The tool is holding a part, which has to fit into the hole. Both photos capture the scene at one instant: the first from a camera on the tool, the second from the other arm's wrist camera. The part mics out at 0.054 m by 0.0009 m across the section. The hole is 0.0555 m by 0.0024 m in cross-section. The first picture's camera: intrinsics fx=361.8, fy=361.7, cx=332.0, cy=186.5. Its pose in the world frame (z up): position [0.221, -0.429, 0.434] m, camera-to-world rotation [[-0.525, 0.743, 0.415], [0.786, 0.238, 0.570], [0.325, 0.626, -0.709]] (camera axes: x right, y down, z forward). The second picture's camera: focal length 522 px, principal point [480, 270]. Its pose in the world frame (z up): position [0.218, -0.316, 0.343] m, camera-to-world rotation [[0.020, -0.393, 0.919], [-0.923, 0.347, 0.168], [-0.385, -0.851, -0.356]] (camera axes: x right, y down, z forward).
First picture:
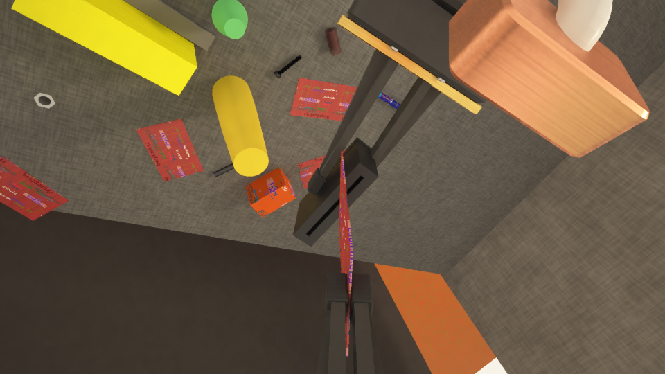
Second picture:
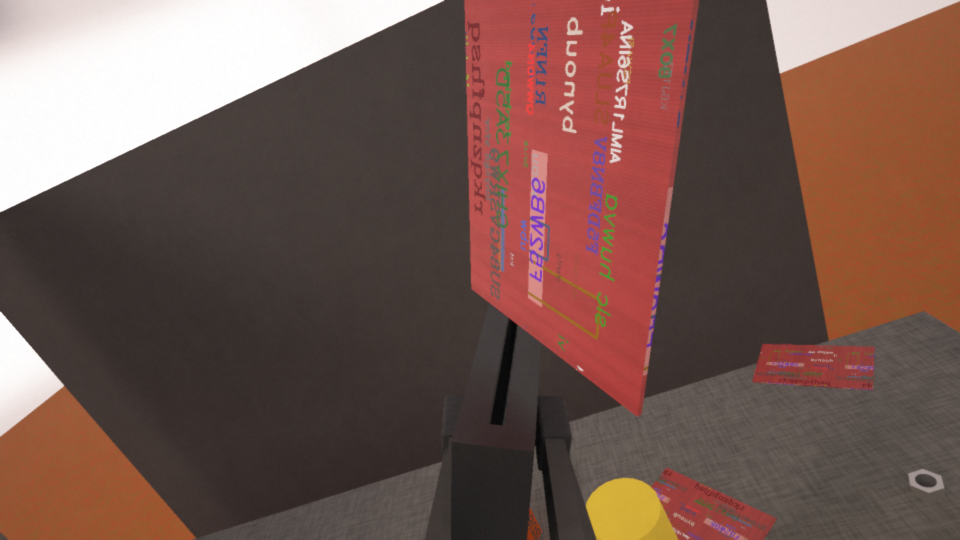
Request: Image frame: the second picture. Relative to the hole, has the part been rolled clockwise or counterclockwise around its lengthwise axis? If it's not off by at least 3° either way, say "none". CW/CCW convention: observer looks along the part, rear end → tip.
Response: Counterclockwise

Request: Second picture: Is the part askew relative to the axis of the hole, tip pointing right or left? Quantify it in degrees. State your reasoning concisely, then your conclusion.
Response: Tip at [539, 339]
50 mm back along its center line: [548, 72]
If it were straight, that would be at [560, 72]
The difference has a component of 11.7 px left
At about 6.24 px/mm, that's 11.7 / 6.24 = 1.9 mm
Its rear end leans asin(1.9 / 50) = 2° that way, so its tip points right
=> 2° right

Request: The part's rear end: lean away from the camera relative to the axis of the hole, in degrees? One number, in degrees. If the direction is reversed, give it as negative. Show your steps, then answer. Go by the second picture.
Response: If it were straight, the part would be seen about 60° from end-on
It's seen about 58° from end-on
Its rear end leans 60 - 58 = 2° closer to the camera, so its tip points farther from the camera
=> -2

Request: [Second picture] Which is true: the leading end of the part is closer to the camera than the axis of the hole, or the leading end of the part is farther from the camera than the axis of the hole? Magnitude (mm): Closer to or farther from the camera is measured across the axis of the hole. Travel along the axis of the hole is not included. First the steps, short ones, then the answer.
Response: The second picture: tip at [539, 339], hole at [509, 347]
The first picture: tip at [340, 194], hole at [333, 207]
Let g be the gap along the axis, d the offset away from the second picture's camera, and s the offset to the right in the second picture
s ≈ 6.4 mm
In the second picture it looks 1.8 mm out along the axis: 0.85 g + 0.52 d - 0.02 s = 1.8
In the first picture it looks 3.8 mm across the axis (right is positive): -0.57 d - 0.82 s = 3.8
Solving: g = 12.0 mm, d = -15.9 mm
=> 15.9 mm closer

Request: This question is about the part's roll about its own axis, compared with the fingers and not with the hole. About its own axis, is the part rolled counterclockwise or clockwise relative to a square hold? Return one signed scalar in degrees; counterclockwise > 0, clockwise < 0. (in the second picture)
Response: 2
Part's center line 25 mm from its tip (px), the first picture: [342, 218]
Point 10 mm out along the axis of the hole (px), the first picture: [333, 216]
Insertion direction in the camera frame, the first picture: [0.02, -0.47, 0.88]
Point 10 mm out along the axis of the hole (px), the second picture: [511, 309]
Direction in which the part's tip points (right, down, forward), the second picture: [0.01, 0.91, 0.41]
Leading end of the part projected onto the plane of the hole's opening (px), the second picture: [535, 388]
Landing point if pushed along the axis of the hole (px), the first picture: [340, 184]

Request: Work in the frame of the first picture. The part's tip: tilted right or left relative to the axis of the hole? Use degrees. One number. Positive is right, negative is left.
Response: -2

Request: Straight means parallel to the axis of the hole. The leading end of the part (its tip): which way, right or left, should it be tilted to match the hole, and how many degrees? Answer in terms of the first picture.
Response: Right, 2°

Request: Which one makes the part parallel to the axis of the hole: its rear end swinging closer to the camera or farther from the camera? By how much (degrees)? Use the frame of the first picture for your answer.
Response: 0°

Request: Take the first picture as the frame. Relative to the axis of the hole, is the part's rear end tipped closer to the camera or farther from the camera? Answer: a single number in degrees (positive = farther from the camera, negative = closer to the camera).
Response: 0
